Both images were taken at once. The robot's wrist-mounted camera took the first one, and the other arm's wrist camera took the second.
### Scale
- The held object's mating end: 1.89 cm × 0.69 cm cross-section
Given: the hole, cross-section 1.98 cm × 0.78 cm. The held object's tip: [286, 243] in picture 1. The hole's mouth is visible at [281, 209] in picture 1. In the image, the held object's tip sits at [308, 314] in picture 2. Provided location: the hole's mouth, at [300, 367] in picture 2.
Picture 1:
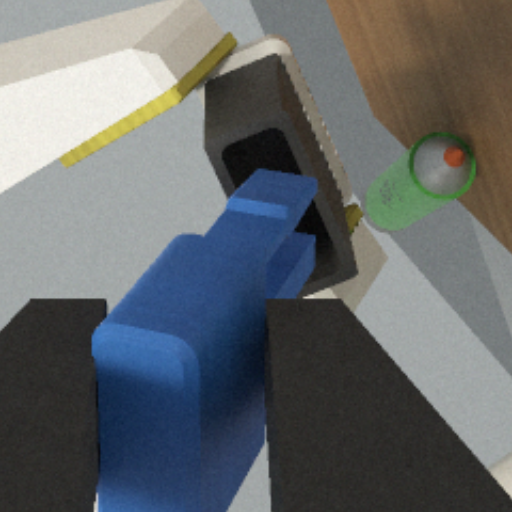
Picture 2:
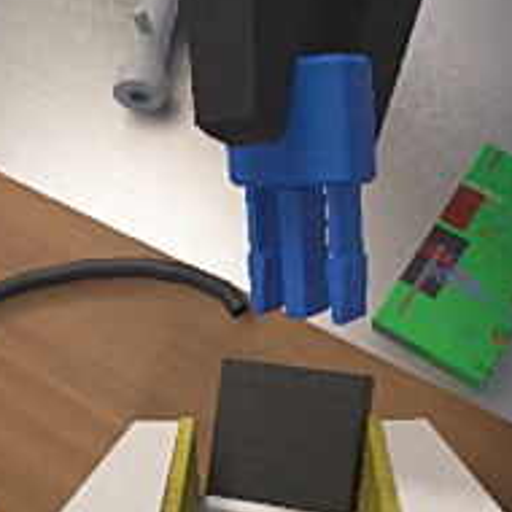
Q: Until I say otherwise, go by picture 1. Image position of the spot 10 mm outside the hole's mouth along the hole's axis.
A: [286, 248]
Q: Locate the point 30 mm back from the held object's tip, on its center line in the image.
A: [182, 395]
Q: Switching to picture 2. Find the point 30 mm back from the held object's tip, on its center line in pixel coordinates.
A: [297, 120]
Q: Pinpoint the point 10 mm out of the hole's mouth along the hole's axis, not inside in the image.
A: [308, 304]
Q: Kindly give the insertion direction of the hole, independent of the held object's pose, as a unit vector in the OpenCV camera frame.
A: [-0.13, 0.99, -0.07]
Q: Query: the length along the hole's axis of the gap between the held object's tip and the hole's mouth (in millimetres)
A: 8 mm
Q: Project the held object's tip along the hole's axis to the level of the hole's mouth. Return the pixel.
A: [302, 368]
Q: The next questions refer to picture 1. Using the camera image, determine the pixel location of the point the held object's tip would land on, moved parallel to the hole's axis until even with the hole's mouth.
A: [282, 211]
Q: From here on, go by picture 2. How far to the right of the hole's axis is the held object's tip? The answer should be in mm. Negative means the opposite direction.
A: 0
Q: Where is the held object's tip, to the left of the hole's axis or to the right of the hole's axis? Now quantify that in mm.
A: 0 mm
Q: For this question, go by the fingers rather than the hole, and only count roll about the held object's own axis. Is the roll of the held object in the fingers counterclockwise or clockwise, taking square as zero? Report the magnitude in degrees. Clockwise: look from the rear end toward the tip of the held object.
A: counterclockwise, 1°
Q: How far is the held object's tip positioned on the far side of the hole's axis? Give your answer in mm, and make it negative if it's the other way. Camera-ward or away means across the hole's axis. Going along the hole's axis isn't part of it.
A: 0
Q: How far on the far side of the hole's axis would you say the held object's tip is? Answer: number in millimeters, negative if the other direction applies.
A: 0
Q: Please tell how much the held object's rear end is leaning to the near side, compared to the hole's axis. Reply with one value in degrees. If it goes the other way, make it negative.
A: 19
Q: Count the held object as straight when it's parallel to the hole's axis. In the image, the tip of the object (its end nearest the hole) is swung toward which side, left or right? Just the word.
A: right
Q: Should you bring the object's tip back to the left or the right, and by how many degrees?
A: The left, 10°
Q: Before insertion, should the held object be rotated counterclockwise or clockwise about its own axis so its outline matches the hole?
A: counterclockwise
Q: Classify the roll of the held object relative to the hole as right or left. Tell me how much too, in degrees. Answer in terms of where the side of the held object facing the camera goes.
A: left, 23°
